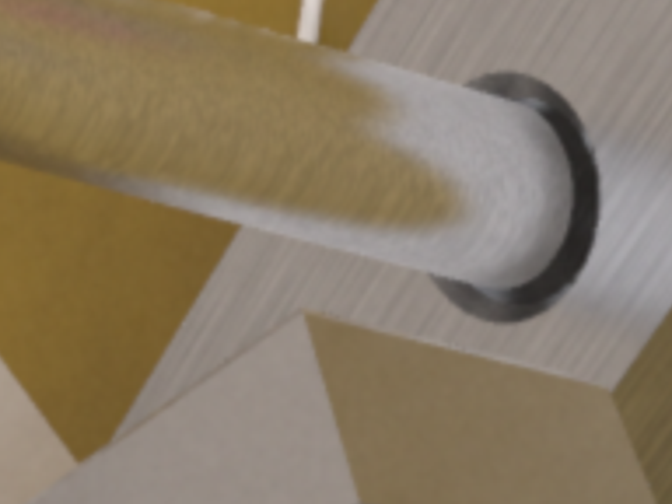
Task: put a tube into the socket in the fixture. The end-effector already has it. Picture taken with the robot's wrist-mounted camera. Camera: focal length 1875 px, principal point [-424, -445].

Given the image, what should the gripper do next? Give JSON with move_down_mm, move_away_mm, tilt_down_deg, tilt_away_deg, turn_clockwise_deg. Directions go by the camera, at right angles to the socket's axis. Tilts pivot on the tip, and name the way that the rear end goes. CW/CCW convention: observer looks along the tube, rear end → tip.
{"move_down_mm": 0.1, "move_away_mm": -0.1, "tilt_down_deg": 0, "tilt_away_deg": 0, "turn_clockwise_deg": 0}
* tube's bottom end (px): [497, 192]
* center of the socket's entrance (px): [499, 194]
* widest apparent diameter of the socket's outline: 207 px
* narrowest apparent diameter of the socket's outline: 157 px
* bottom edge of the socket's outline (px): [482, 297]
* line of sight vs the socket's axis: 46.1°
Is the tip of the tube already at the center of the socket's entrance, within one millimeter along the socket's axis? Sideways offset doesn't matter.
yes
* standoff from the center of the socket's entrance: 0.02 cm
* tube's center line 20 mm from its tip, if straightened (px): [303, 138]
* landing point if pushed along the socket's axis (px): [499, 193]
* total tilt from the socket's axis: 0.5°
